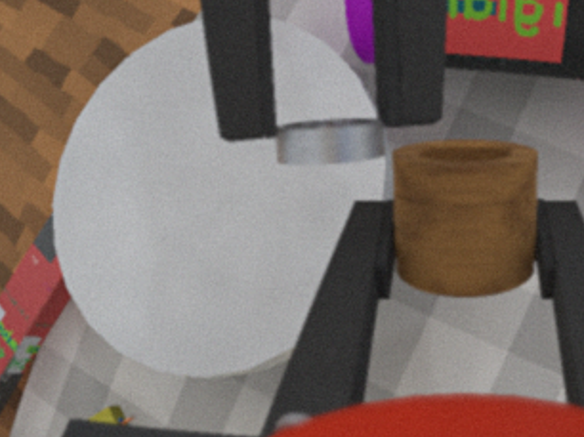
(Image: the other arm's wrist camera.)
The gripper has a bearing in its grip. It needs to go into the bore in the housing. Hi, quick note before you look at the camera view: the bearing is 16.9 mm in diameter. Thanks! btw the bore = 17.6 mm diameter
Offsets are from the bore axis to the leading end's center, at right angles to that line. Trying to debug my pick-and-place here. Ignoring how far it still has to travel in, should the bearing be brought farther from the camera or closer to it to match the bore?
Farther

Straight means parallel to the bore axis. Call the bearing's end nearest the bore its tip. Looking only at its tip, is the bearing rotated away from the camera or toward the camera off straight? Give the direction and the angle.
Toward the camera, 4°

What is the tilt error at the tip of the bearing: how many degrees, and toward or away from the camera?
4° toward the camera

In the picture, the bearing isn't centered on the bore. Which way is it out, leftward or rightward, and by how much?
Leftward, 22.9 mm

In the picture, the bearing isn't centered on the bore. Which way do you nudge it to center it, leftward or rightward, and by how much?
Rightward, 22.9 mm

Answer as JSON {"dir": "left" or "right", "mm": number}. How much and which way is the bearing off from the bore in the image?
{"dir": "left", "mm": 22.9}
